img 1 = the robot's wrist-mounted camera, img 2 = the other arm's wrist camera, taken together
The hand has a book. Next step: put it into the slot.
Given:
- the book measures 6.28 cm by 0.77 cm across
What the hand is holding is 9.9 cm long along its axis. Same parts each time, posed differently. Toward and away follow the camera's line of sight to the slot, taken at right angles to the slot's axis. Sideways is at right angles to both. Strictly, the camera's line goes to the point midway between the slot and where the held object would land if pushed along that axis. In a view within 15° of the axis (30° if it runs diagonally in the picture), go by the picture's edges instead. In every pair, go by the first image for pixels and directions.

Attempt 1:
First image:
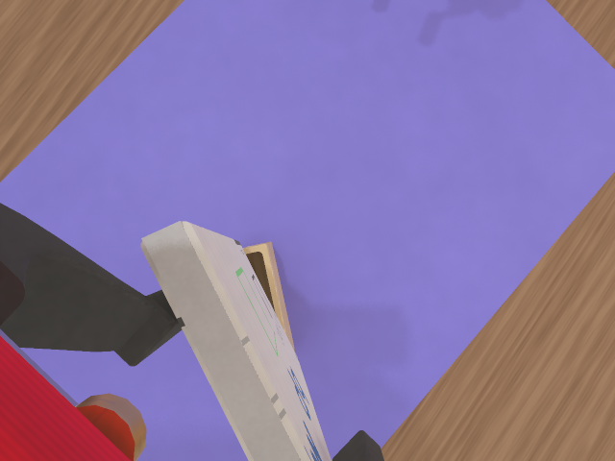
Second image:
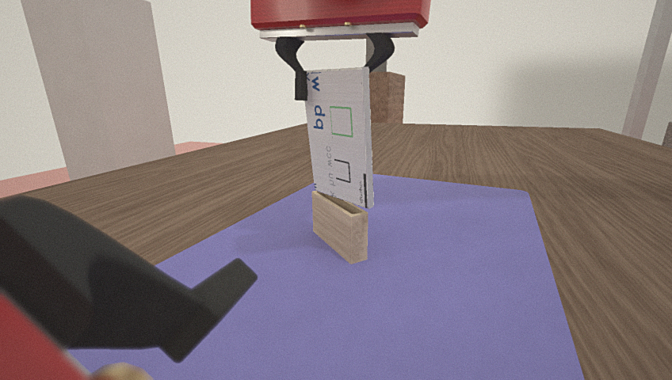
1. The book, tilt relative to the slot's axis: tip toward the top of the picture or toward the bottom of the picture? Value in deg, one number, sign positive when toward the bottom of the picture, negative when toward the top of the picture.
3

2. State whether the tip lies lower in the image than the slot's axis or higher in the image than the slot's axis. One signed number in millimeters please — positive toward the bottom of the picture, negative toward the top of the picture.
-8.5

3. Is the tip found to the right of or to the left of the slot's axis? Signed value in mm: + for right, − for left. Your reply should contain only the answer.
-1.7

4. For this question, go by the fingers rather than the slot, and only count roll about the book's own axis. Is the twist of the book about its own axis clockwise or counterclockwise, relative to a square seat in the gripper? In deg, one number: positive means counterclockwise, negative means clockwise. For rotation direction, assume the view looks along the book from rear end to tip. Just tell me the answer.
-19

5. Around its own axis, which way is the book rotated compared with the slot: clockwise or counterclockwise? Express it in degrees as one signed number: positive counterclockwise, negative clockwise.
14

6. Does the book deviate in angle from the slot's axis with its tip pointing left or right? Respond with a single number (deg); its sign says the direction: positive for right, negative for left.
-5

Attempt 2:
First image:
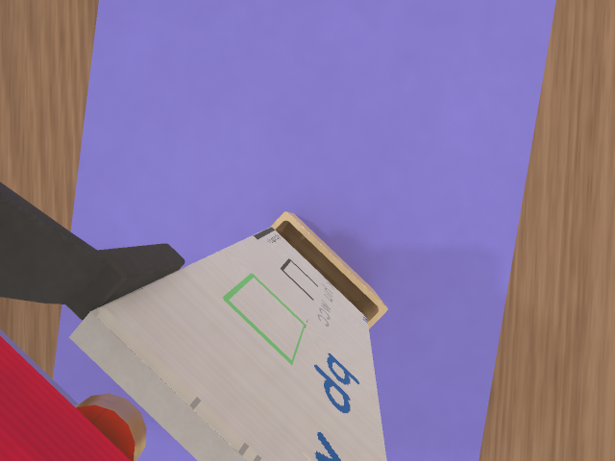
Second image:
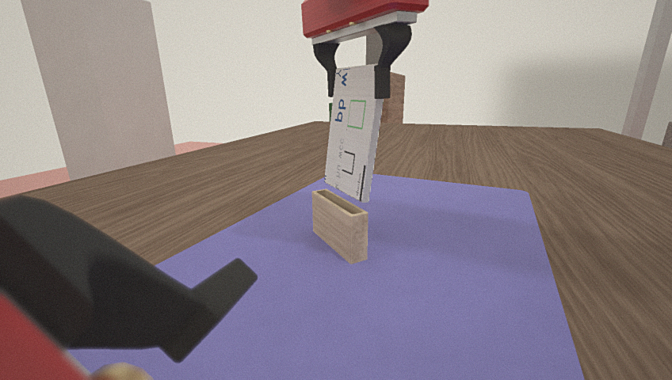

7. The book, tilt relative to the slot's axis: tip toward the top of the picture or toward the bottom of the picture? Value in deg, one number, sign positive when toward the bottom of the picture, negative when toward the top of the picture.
-6

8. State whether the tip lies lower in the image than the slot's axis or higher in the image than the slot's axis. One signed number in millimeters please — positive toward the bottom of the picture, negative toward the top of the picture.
1.6

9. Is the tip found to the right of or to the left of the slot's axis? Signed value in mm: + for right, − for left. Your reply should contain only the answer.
-5.8

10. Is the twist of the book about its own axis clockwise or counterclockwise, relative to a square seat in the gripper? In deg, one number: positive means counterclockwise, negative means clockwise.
0

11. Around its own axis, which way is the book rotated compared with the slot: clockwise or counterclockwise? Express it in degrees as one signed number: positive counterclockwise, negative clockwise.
0

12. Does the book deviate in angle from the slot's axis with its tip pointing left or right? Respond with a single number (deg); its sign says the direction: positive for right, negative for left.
6

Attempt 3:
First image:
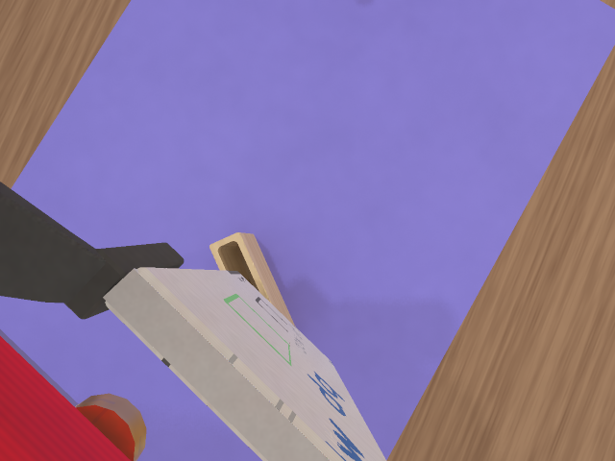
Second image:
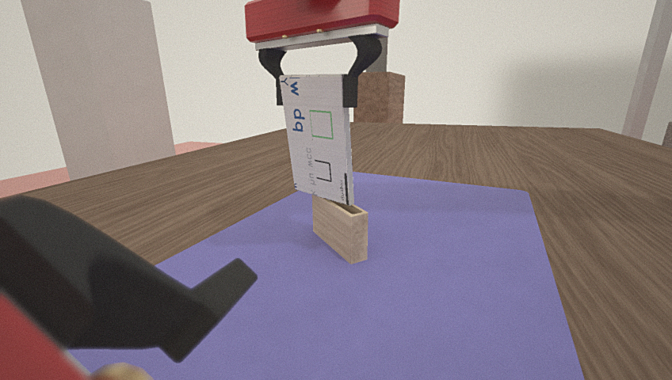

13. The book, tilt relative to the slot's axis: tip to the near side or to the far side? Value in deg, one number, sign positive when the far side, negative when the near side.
7

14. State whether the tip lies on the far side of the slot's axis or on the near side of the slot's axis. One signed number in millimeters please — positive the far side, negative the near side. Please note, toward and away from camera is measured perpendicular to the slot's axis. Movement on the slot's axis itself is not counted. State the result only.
0.8

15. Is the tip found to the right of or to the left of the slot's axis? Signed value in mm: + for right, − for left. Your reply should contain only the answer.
13.9

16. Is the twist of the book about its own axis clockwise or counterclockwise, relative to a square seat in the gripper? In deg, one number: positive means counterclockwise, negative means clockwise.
0

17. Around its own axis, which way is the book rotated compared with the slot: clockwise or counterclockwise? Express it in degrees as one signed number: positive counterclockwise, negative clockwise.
22

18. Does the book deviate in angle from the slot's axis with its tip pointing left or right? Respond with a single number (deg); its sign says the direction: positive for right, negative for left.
-1

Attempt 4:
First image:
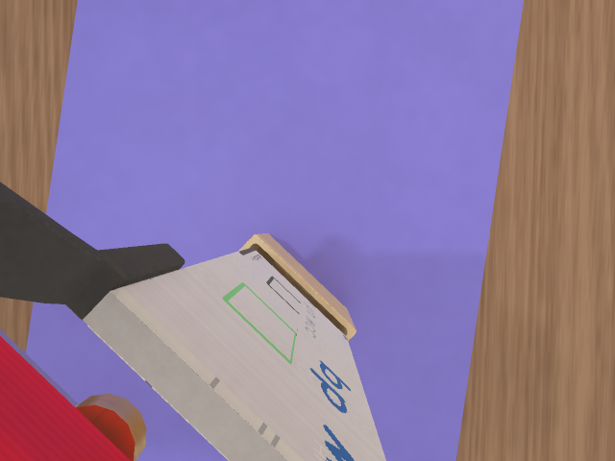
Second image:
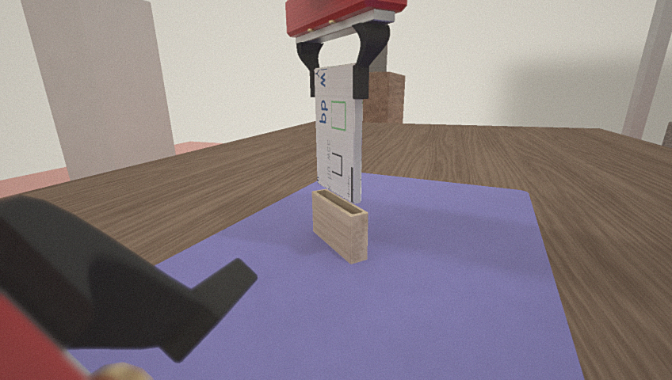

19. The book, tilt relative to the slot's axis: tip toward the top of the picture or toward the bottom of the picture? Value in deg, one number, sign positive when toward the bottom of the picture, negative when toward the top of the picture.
0

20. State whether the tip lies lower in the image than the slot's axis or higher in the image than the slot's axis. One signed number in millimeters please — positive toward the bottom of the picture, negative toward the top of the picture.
0.0

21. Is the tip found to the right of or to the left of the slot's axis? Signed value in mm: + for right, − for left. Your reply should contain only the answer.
0.0

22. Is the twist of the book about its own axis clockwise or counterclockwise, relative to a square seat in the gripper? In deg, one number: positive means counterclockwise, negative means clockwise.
0

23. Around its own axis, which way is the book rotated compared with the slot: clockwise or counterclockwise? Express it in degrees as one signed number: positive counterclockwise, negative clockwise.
0

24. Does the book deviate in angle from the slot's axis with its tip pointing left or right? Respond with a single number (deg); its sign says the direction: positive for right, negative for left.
0
